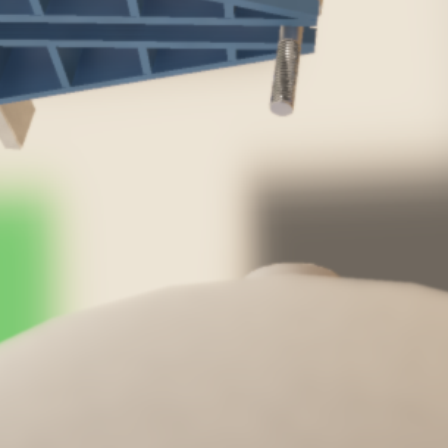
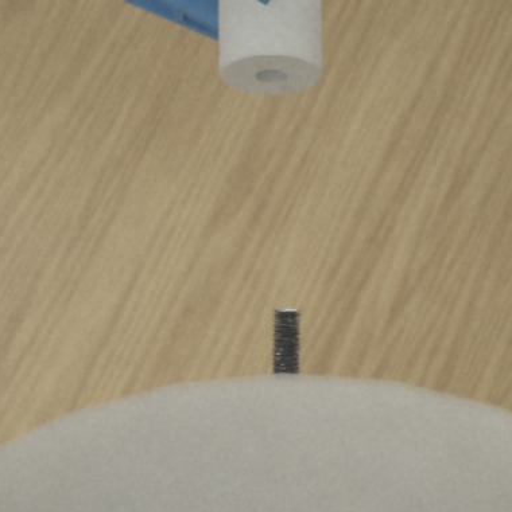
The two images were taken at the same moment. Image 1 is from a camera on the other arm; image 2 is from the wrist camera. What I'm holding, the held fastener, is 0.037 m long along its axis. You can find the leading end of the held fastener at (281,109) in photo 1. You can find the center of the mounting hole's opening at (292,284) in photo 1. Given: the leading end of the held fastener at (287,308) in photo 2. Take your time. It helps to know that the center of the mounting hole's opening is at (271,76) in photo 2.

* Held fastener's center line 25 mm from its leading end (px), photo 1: (291,30)
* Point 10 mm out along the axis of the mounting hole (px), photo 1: (291,241)
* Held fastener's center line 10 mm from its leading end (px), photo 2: (286,358)
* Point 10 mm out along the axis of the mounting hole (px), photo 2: (271,126)
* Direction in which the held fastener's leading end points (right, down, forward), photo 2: [0.02, -1.00, -0.09]
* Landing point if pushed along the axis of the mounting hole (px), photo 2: (283,72)
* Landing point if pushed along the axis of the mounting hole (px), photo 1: (281,290)
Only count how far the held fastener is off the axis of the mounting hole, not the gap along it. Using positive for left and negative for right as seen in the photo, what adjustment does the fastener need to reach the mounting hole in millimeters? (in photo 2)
+2.6 mm
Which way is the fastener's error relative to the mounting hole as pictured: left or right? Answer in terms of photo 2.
Right
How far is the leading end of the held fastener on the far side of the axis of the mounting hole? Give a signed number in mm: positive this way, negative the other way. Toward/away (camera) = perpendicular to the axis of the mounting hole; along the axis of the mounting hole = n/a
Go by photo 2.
-2.1
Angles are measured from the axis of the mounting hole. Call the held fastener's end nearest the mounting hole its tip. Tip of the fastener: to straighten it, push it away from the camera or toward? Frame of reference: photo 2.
Away
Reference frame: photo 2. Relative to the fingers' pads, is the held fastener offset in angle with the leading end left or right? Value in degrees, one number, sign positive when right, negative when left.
2
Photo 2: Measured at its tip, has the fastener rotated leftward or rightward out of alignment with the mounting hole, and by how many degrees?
Rightward, 2°
